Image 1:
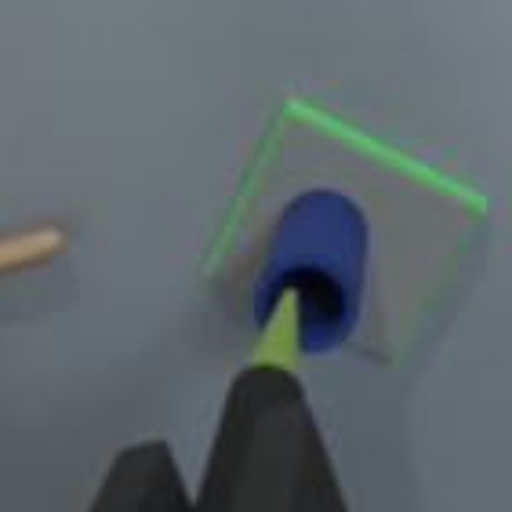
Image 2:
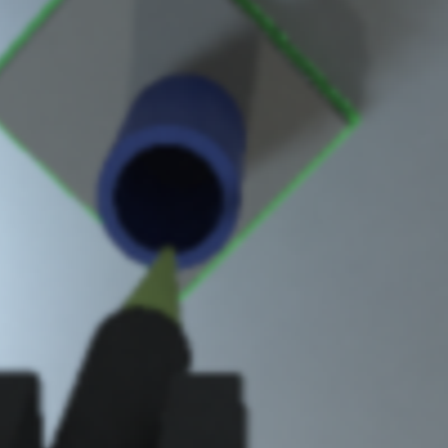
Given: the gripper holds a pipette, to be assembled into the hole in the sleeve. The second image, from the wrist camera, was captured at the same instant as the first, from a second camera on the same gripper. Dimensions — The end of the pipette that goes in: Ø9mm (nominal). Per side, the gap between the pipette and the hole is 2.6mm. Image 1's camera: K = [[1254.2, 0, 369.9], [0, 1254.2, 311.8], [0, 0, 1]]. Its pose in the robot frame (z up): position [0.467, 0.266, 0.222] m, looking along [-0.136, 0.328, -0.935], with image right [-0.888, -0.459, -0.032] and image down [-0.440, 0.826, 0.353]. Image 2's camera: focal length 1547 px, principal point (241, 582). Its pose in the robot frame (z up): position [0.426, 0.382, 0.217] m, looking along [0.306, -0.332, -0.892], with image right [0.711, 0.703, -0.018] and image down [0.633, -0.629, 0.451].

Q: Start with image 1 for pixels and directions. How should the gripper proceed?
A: Shift the pipette 2.9 mm to the right and 4.1 mm further from the camera. Then guide it straight in.
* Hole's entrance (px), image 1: (306, 304)
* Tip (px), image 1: (290, 294)
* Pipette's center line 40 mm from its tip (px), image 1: (267, 398)
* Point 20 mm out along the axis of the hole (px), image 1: (295, 348)
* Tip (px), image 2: (168, 255)
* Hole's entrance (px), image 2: (168, 199)
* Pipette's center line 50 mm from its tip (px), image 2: (131, 387)
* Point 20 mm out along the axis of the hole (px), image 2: (158, 239)
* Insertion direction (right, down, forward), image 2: [0.02, -0.45, 0.89]
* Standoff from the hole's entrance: 8.2 mm
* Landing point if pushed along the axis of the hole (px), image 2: (171, 239)
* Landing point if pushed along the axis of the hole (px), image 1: (294, 278)
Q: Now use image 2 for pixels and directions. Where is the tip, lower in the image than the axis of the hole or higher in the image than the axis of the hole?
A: Lower
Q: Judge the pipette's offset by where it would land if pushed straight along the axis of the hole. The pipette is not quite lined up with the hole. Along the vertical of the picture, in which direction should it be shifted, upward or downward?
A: Upward
